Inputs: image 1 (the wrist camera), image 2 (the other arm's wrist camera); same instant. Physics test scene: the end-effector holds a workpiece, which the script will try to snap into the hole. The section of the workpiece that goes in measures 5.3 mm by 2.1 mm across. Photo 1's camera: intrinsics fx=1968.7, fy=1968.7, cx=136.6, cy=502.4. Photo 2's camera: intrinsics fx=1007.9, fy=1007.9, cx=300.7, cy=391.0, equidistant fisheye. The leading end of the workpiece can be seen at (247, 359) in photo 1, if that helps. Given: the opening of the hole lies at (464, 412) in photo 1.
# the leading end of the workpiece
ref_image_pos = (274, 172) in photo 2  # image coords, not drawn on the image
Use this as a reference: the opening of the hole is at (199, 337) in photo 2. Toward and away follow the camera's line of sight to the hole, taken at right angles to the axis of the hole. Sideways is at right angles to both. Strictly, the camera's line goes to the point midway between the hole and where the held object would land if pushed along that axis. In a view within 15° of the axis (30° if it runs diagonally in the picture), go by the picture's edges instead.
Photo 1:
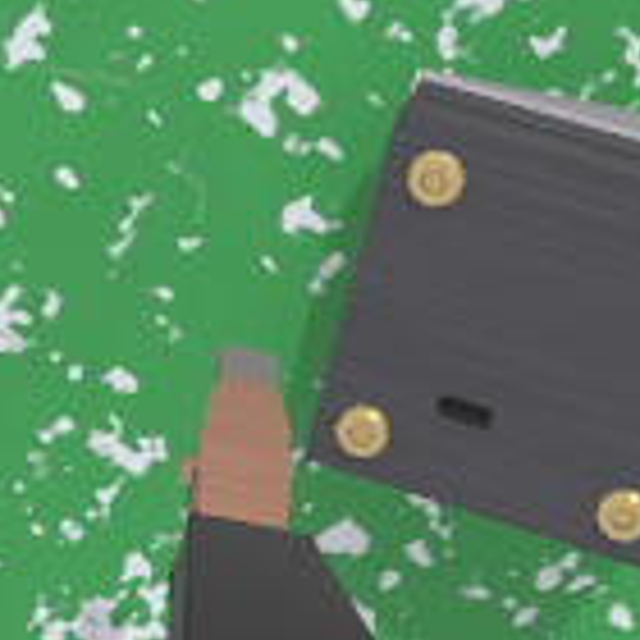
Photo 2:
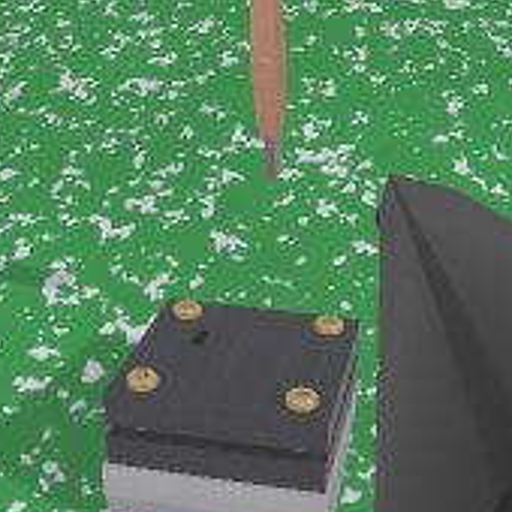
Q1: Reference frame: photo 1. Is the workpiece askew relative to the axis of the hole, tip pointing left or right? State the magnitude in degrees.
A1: 13° left

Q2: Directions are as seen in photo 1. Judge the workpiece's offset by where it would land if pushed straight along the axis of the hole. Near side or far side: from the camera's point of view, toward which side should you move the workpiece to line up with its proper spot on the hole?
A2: Far side

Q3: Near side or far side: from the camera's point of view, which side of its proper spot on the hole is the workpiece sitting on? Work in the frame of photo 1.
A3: Near side

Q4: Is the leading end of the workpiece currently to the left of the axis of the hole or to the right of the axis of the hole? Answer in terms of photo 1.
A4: left
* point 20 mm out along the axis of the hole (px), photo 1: (432, 487)
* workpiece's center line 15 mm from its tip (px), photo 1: (242, 431)
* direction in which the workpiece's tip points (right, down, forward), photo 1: [0.08, -0.47, 0.88]
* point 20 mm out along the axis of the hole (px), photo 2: (197, 239)
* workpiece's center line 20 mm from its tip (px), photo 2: (269, 78)
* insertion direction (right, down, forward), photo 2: [-0.03, 0.86, 0.51]
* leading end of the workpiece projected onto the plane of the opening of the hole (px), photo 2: (272, 300)
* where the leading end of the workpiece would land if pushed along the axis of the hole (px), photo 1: (313, 271)

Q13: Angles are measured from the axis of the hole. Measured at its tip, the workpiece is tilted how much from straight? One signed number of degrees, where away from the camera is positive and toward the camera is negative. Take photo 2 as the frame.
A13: +13°

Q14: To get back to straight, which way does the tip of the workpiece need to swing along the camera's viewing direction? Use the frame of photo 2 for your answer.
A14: Toward the camera
